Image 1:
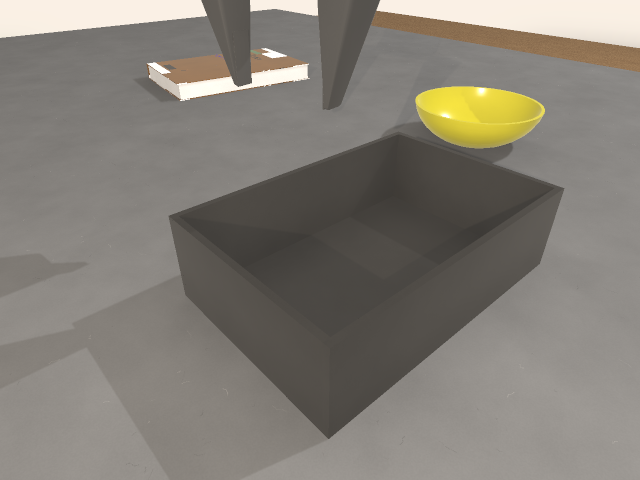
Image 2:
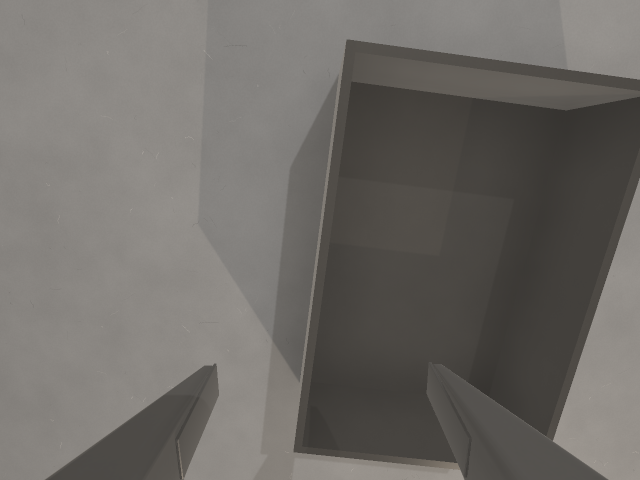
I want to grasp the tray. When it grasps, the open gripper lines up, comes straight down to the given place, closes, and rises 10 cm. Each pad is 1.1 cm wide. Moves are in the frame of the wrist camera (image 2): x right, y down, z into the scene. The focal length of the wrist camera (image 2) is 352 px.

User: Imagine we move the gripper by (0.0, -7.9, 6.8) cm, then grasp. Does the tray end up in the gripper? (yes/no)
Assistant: yes
